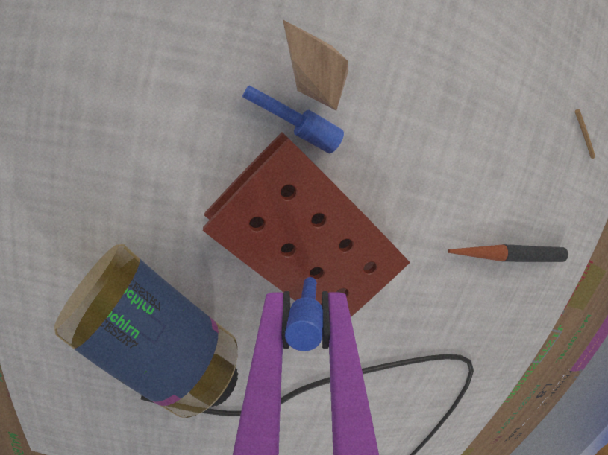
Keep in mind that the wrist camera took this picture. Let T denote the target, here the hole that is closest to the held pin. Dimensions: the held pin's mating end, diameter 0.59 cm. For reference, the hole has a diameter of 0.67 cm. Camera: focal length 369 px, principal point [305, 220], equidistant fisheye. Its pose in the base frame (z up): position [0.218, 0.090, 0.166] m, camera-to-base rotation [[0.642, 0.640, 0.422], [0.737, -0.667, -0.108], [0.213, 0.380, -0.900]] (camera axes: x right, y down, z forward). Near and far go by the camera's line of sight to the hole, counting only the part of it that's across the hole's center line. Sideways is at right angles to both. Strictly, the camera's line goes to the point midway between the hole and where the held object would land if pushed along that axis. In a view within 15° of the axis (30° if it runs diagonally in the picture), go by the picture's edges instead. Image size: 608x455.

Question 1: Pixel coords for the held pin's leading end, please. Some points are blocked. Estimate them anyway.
[310, 282]
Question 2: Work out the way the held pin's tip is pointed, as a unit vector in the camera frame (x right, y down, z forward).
[0.06, -0.24, 0.97]
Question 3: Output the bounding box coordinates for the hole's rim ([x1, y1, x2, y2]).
[309, 267, 323, 279]
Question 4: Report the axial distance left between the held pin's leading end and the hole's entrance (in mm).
5
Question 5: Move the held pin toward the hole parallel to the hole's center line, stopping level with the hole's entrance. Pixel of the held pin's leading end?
[308, 277]
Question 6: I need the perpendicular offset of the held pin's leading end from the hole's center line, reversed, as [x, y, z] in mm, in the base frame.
[1.5, 4.2, 0.0]
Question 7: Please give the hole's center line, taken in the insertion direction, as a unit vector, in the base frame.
[0.00, 0.00, -1.00]
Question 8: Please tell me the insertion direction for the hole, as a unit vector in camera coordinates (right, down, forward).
[-0.21, -0.38, 0.90]
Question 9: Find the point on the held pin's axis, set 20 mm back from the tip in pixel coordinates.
[307, 302]
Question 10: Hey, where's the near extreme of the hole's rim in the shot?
[314, 268]
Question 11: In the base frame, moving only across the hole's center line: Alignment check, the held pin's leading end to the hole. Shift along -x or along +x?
+x
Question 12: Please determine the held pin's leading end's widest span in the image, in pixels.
11
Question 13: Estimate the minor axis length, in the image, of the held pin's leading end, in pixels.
10
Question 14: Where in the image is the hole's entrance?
[316, 273]
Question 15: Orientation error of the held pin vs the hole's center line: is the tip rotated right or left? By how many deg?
11° right
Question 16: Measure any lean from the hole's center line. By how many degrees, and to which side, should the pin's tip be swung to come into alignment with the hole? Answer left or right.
11 degrees, left
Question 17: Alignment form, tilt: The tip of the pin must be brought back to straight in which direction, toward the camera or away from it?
The tip must be brought back 14° toward the camera.
